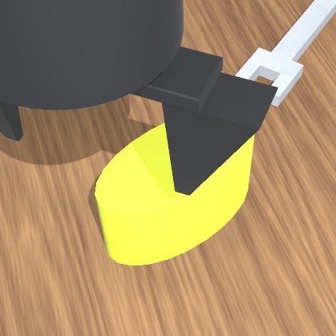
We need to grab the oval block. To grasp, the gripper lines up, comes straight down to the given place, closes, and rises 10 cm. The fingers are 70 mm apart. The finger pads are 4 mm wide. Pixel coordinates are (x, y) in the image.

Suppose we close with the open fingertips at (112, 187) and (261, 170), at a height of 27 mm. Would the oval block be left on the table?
Yes
